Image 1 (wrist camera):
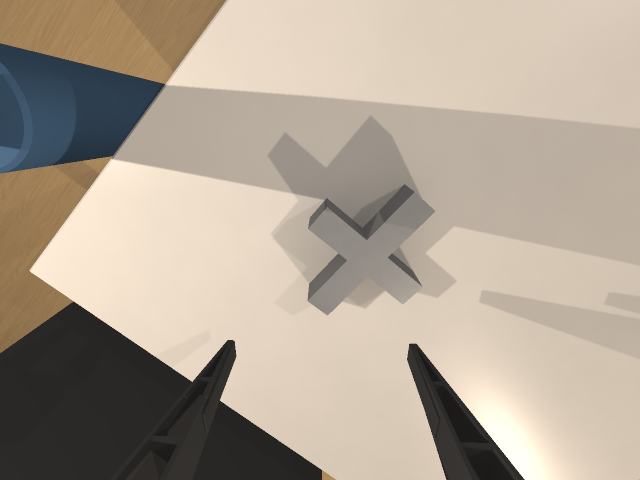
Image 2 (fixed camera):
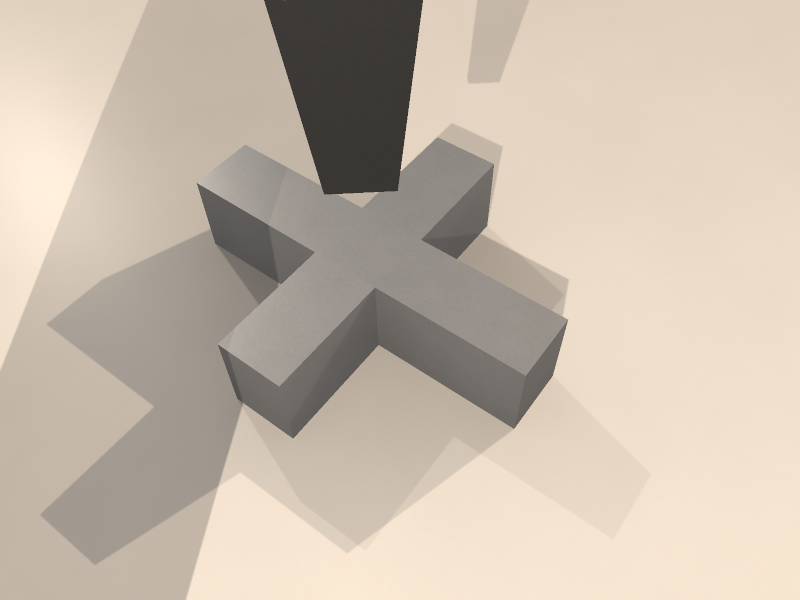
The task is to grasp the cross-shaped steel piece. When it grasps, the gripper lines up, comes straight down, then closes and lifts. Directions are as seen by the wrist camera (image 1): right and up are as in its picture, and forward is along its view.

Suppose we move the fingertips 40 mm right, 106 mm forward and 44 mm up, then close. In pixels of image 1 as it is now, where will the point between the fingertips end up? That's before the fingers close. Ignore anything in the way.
[369, 247]

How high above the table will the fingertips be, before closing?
9 mm

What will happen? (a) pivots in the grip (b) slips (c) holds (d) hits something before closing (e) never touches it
c

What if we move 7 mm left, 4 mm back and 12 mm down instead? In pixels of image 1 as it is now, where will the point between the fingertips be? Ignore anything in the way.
[306, 379]

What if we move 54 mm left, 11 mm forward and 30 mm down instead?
[212, 401]

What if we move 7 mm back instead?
[321, 355]

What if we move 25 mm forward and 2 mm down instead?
[321, 337]
